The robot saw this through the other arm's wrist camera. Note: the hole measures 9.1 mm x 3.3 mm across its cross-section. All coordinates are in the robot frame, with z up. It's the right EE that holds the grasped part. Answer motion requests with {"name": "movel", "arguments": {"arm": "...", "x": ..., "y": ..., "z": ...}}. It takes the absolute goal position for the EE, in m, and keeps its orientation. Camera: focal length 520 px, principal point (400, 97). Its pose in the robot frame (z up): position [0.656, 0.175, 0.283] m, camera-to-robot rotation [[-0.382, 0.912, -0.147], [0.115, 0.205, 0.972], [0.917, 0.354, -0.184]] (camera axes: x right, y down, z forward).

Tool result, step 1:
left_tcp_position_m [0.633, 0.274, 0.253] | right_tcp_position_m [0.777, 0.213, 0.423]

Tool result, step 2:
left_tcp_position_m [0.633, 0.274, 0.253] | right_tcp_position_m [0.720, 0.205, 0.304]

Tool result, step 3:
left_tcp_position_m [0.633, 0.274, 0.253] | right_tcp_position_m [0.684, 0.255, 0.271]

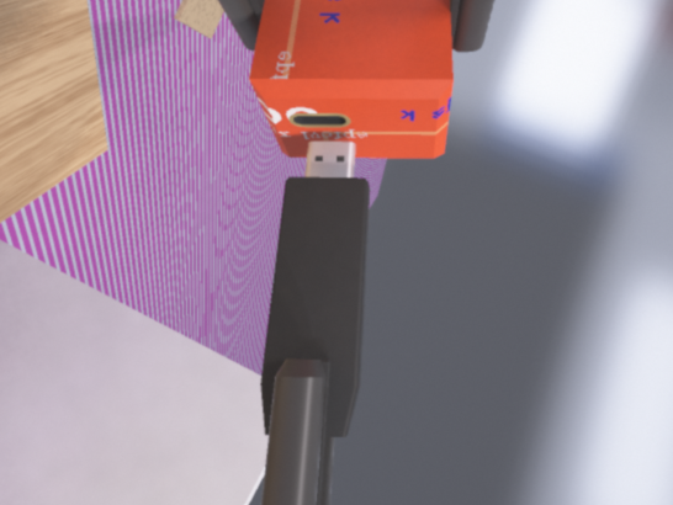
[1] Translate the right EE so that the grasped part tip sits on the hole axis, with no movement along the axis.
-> {"name": "movel", "arguments": {"arm": "right", "x": 0.683, "y": 0.251, "z": 0.269}}
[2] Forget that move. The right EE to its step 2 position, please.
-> {"name": "movel", "arguments": {"arm": "right", "x": 0.720, "y": 0.205, "z": 0.304}}
